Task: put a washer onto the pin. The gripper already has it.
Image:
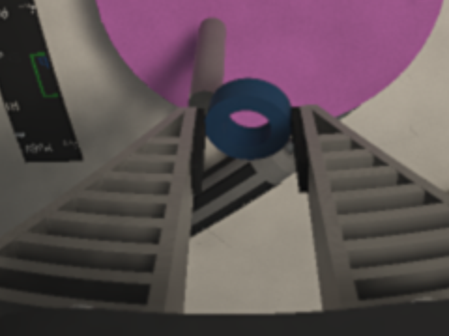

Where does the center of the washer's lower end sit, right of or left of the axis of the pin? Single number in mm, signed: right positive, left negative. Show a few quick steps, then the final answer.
Leading end at x=250, y=109, pin at x=205, y=104
Gap along the axis ≈ 12.5 mm
Pushed straight on, it lands at x=249, y=80
Its miss has a component of 43.6 px right
Scale that way ≈ 4.6 px/mm
Offset = 43.6 / 4.6 = 9.5 mm
Answer: 9.5
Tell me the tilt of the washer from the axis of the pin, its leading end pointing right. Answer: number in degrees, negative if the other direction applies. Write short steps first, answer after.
Leading end at x=250, y=109
10 mm back along its center line: x=245, y=139
If it were straight, that would be at x=251, y=136
The difference has a component of 5.4 px left
At about 5.39 px/mm, that's 5.4 / 5.39 = 1.0 mm
Its back end leans asin(1.0 / 10) = 6° that way, so its leading end points right
Answer: 6
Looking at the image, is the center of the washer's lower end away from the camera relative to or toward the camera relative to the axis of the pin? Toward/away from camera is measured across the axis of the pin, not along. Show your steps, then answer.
Leading end at x=250, y=109, pin at x=205, y=104
Gap along the axis ≈ 12.5 mm
Pushed straight on, it lands at x=249, y=80
Its miss has a component of 26.4 px toward the camera
Scale that way ≈ 3.74 px/mm
Offset = 26.4 / 3.74 = 7.1 mm
Answer: toward
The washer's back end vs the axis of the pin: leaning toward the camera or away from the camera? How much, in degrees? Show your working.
If it were straight, the washer would be seen about 32° from end-on
It's seen about 37° from end-on
Its back end leans 37 - 32 = 5° away from the camera, so its leading end points toward the camera
Answer: 5° away
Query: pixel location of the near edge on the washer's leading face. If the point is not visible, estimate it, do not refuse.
x=252, y=77
